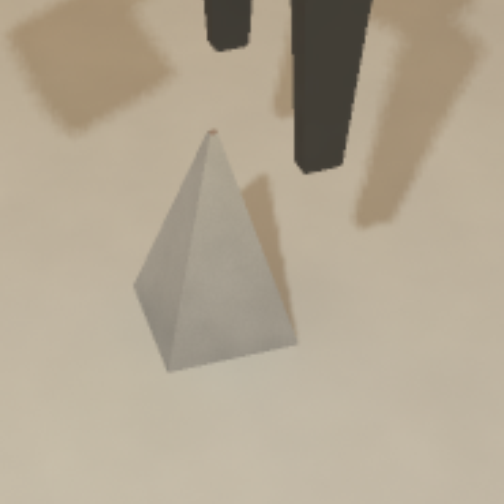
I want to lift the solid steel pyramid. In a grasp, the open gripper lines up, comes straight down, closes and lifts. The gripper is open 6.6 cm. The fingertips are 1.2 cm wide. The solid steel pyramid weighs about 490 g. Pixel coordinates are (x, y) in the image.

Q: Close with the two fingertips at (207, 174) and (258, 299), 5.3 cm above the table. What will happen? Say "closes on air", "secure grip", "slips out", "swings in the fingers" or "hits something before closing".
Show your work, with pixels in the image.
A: Way in: clear.
The fingers overlap it by 2.6 cm from their tips.
Width at the pads: 1.7 cm
Once gripped, the pads press on it about 15° from head-on.
Weight: about 490 g
Center of mass: (213, 269), 0.1 cm horizontally from the middle of where it's gripped
The pads can hold that.
Answer: secure grip
